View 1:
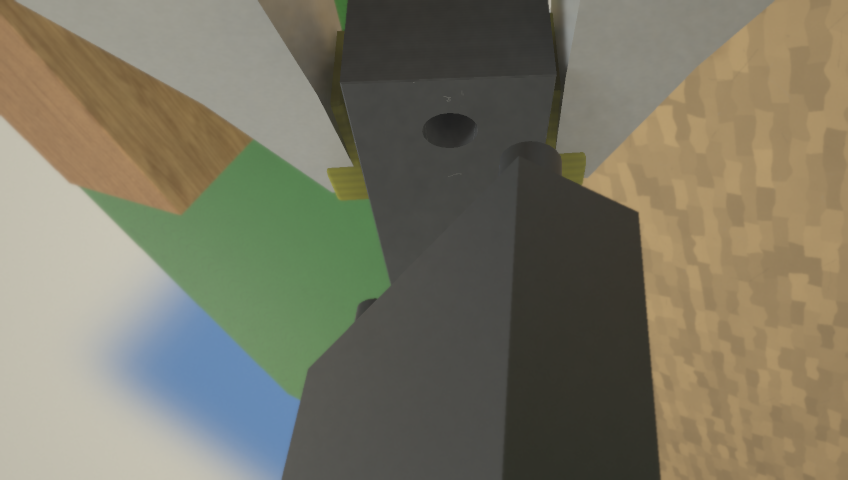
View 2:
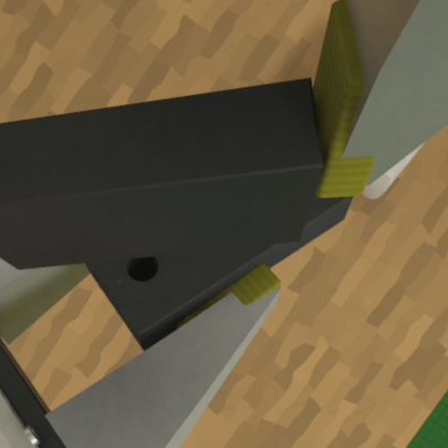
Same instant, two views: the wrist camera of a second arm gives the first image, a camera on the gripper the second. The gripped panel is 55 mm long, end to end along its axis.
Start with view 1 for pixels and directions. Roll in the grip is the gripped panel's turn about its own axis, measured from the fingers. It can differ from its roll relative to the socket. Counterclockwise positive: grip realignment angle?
-2°

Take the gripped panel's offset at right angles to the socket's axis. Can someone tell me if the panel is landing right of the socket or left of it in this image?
It's landing left of it.

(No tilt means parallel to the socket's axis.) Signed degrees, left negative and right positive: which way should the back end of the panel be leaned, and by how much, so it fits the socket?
+6°

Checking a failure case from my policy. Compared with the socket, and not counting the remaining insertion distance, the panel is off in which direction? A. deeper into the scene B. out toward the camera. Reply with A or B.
B

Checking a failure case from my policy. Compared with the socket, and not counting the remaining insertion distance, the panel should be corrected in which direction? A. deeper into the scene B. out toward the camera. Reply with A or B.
A

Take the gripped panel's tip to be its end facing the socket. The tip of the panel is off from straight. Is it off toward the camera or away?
away

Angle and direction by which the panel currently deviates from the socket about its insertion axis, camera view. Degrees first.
30° clockwise

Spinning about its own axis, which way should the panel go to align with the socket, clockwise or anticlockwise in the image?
It should go anticlockwise.
